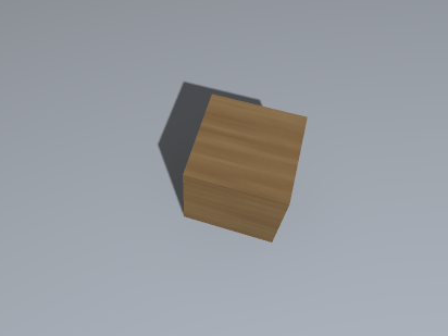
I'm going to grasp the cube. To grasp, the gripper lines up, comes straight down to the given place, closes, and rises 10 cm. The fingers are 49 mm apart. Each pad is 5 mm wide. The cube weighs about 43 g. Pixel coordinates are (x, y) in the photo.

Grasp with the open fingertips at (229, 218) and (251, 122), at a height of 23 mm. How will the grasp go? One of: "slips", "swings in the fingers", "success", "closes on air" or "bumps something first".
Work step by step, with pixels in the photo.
Way in: clear.
The fingers overlap it by 18 mm from their tips.
Width at the pads: 41 mm
Once gripped, the pads press on it head-on.
Weight: about 43 g
Center of mass: (242, 169), 2 mm horizontally from the middle of where it's gripped
The pads can hold that.
Answer: success
